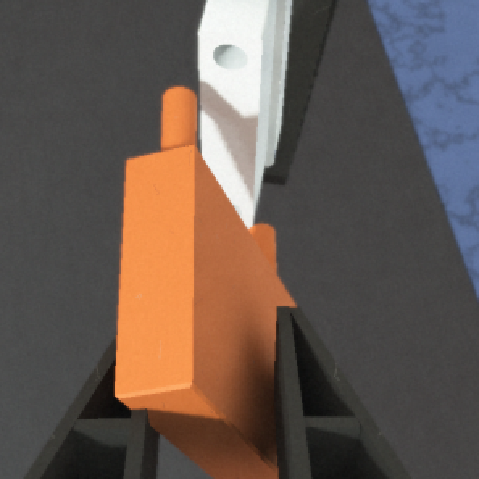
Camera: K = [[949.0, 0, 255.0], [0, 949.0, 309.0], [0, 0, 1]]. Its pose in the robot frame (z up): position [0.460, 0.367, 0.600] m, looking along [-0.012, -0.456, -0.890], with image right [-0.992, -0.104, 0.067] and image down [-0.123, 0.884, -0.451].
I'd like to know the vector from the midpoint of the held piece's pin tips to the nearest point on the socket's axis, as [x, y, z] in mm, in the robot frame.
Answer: [0.0, -0.1, 3.5]
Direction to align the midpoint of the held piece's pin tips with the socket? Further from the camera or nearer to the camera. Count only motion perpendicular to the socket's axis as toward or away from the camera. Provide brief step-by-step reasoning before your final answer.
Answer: Leading end at [224, 169], socket at [228, 142]
Gap along the axis ≈ 2.6 mm
Pushed straight in, it lands at [227, 156]
Its miss has a component of 13.9 px further from the camera
Scale that way ≈ 3.96 px/mm
Offset = 13.9 / 3.96 = 3.5 mm
Final answer: Nearer
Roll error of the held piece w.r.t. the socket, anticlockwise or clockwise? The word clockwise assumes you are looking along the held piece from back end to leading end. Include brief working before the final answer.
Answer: Across its leading end, its midline runs from [211, 172] to [238, 166]
Matched to the socket, that would run from [210, 169] to [239, 169]
So it's rolled about 21° anticlockwise
Final answer: Anticlockwise
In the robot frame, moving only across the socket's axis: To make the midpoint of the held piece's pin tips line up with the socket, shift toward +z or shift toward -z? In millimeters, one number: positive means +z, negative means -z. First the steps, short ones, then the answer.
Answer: Move to the right ≈ -0.3 mm, along [-0.99, 0.07, -0.10]
Move further from the camera ≈ -3.5 mm, along [0.10, 0.04, -0.99]
z: -0.3 × -0.1 + -3.5 × -0.99 = 3.5 mm
Final answer: 3.5
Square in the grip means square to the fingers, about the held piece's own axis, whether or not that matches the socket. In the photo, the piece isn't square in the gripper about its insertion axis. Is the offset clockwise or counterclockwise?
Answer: Counterclockwise
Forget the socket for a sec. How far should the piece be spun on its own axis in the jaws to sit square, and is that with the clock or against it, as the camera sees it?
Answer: 21 degrees with the clock
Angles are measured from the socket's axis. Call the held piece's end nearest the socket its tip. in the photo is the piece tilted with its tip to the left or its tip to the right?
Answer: left
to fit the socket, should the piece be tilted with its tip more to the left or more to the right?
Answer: right
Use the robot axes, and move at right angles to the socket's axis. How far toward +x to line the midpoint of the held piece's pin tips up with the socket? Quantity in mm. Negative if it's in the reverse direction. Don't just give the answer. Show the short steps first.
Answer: Move to the right ≈ -0.3 mm, along [-0.99, 0.07, -0.10]
Move further from the camera ≈ -3.5 mm, along [0.10, 0.04, -0.99]
x: -0.3 × -0.99 + -3.5 × 0.1 = -0.1 mm
Final answer: -0.1
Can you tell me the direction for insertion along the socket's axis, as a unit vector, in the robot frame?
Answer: [-0.06, -1.00, -0.04]
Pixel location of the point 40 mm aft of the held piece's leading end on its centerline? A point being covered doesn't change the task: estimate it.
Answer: [226, 400]
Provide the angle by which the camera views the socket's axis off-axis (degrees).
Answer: 51°
